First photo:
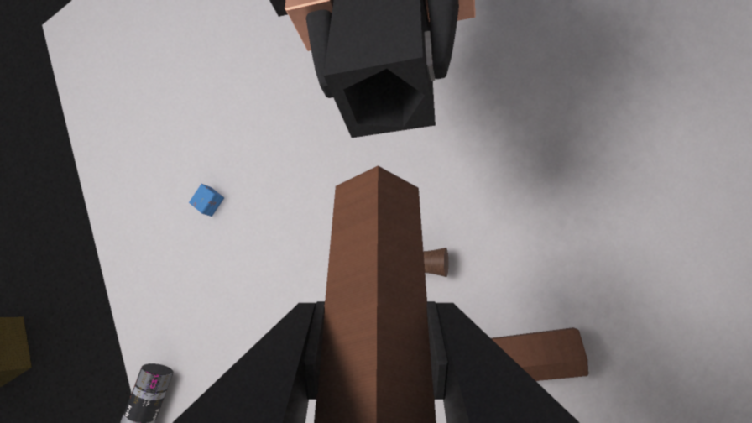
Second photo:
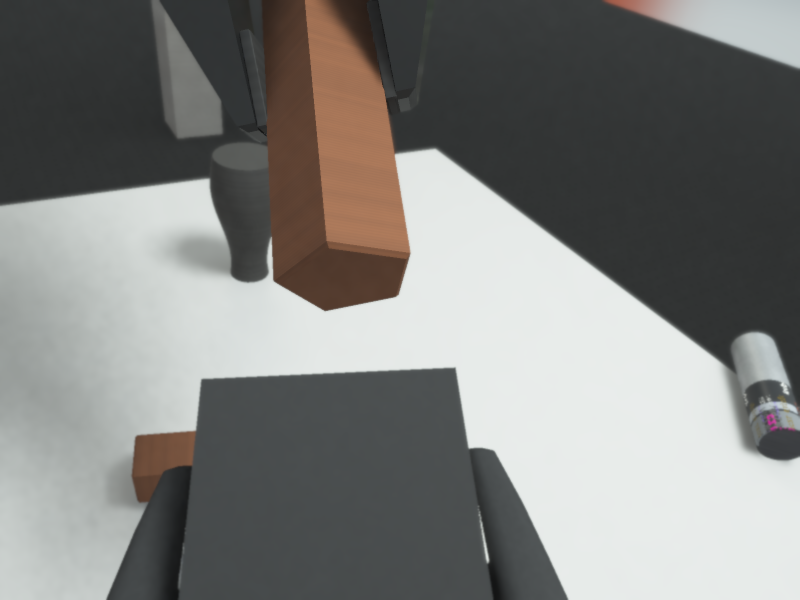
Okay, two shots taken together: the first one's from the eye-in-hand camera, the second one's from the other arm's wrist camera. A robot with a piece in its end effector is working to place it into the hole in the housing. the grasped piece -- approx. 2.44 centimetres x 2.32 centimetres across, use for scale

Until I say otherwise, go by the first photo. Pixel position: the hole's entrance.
(383, 102)
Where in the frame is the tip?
(376, 193)
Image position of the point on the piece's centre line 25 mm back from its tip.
(376, 265)
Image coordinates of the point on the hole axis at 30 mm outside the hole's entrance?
(381, 178)
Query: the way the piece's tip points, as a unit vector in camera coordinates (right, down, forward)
[0.01, -0.78, 0.62]
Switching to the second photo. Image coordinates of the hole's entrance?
(333, 420)
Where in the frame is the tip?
(347, 281)
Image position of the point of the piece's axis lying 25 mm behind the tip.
(335, 170)
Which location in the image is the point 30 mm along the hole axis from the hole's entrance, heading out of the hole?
(327, 250)
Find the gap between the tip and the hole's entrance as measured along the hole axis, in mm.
29
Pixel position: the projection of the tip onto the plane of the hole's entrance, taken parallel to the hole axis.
(355, 440)
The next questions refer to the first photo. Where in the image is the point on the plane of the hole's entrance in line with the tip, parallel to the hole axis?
(379, 121)
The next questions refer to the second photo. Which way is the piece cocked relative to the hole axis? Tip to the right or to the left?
Right
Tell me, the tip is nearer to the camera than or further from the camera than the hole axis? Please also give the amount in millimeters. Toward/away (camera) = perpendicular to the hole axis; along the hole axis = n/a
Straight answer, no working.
8 mm further
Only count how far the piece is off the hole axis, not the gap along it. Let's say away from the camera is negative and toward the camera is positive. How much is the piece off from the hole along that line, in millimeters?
-8 mm
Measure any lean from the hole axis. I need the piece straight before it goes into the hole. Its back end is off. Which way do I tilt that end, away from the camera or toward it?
Away from the camera.
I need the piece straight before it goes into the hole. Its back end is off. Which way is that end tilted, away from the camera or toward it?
Toward the camera.
